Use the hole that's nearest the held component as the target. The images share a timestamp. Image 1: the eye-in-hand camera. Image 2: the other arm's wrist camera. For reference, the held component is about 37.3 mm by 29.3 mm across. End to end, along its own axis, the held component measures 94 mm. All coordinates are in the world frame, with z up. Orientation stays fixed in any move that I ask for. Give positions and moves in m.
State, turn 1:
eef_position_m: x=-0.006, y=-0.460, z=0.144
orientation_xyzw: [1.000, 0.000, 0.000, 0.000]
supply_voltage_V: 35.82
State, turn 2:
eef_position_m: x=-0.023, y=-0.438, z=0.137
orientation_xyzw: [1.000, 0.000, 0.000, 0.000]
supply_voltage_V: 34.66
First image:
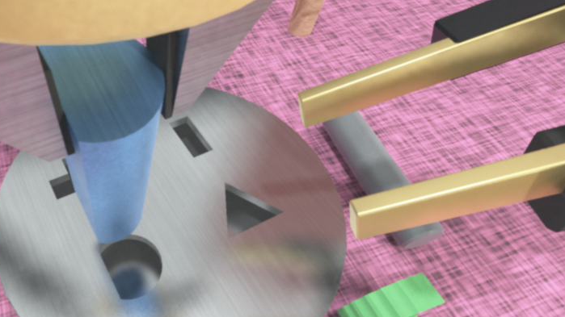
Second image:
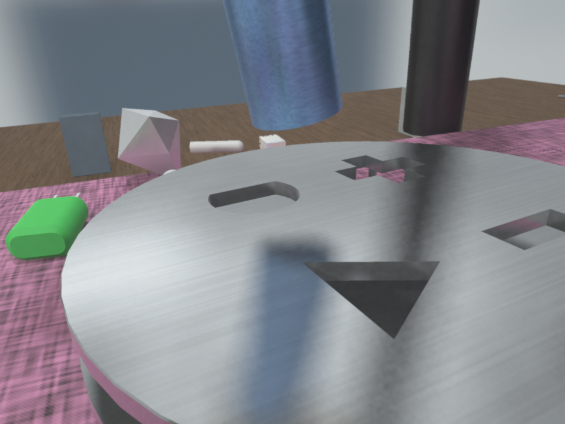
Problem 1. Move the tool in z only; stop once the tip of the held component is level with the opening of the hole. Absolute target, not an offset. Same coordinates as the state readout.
x=-0.023, y=-0.438, z=0.106
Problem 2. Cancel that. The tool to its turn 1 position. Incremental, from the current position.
x=0.017, y=-0.022, z=0.007
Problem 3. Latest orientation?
[1.000, 0.000, 0.000, 0.000]
